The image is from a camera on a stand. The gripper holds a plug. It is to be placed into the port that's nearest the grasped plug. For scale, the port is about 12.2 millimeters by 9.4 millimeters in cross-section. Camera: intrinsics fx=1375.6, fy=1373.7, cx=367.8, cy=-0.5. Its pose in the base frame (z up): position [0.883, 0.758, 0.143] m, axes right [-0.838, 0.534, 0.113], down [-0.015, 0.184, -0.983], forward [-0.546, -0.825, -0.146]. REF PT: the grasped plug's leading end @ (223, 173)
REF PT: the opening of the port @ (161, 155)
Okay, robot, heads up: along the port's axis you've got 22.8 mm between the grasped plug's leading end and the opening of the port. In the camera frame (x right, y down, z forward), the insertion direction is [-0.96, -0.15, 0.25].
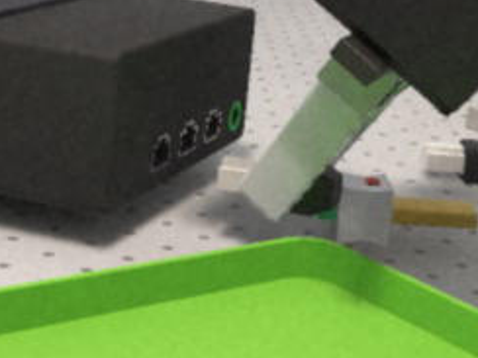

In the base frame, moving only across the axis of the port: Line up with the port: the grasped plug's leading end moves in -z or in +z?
+z

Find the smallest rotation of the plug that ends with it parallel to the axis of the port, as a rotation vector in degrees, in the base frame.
[-1, -1, 0]

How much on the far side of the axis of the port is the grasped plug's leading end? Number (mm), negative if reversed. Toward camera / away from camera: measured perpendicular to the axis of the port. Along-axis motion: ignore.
-2.4

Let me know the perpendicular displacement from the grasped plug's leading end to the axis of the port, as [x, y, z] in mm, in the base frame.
[-2.1, -1.9, 1.3]

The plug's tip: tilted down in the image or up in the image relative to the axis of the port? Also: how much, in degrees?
Down, 2 degrees

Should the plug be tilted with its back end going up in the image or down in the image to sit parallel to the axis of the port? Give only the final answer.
Down

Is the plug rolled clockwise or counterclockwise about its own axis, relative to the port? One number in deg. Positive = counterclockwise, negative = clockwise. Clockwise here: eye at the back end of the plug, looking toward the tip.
0
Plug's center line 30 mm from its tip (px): (314, 188)
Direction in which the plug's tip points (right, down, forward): [-0.96, -0.11, 0.26]
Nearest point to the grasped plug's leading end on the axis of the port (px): (227, 167)
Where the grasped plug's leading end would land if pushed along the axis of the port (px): (157, 161)
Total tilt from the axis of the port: 2 degrees
